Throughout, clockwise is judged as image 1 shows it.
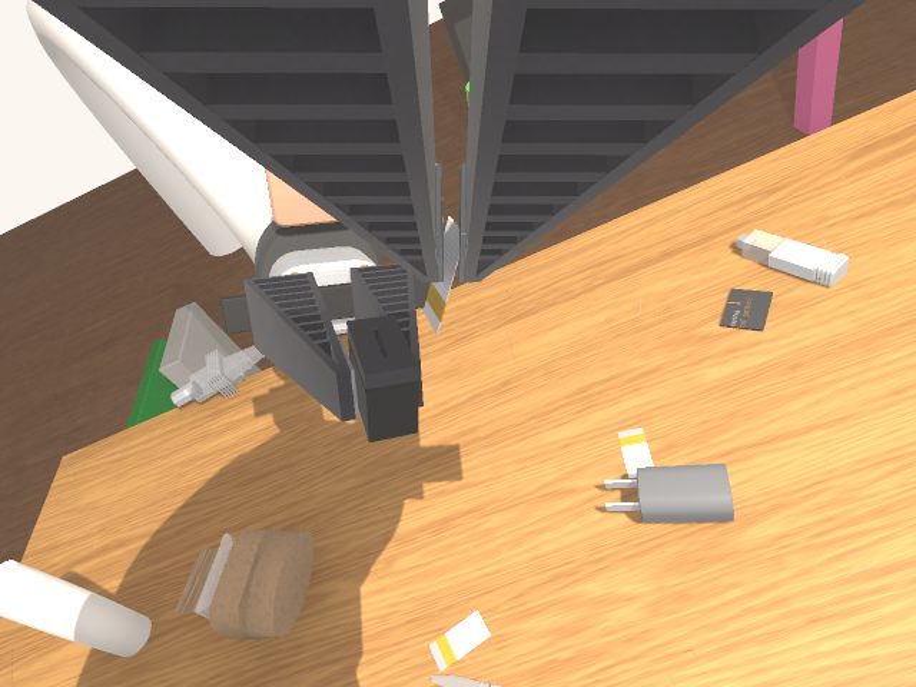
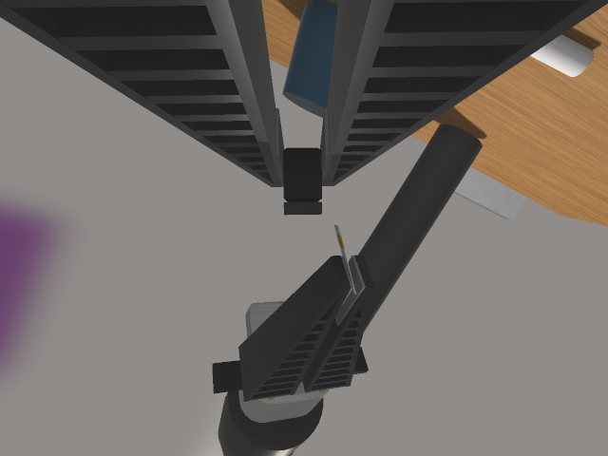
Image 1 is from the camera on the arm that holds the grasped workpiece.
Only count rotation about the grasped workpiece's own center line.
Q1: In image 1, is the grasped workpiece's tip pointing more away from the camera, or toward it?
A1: Away

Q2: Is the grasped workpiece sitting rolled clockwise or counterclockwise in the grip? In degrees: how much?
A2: 18.1° counterclockwise
